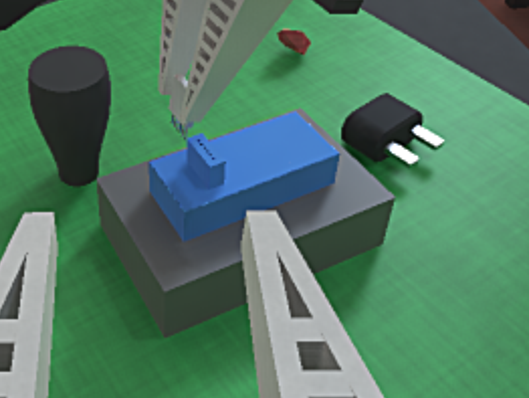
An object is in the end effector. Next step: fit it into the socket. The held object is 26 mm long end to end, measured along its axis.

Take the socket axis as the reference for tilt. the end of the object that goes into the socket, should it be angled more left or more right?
right
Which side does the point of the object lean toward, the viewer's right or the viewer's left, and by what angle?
The viewer's left, 7°
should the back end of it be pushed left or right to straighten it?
left
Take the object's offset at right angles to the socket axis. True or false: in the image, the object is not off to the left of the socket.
False
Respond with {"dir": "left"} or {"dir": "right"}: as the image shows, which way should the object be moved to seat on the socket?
{"dir": "right"}
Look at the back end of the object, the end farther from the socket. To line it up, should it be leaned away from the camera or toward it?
Toward it
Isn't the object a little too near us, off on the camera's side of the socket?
No
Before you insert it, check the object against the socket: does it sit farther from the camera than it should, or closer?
Farther
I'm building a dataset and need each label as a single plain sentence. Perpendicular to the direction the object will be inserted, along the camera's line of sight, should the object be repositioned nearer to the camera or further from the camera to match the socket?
It should be repositioned nearer to the camera.
